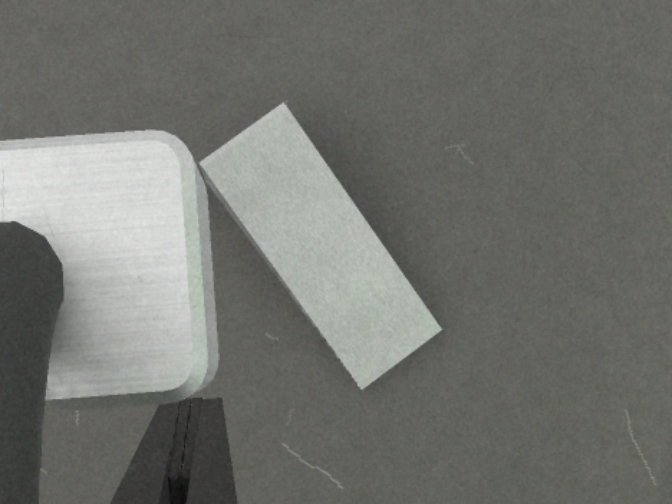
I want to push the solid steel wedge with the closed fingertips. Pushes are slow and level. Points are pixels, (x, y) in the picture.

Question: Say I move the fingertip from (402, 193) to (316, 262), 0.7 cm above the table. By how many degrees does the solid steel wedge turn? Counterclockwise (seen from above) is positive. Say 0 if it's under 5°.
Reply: -39
